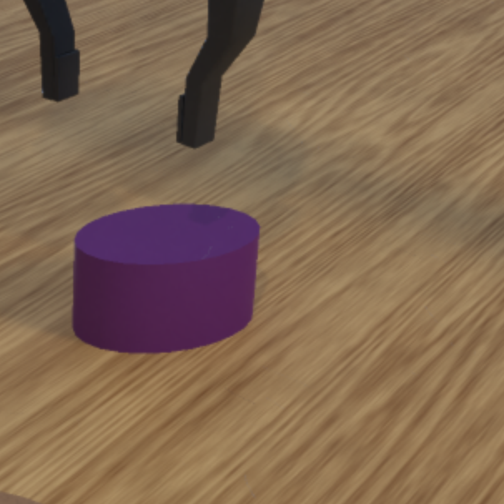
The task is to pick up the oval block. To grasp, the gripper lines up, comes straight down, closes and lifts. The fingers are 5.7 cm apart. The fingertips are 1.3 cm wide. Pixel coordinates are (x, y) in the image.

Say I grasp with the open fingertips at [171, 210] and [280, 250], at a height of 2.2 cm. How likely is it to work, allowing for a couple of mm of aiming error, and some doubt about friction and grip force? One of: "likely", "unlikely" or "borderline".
unlikely
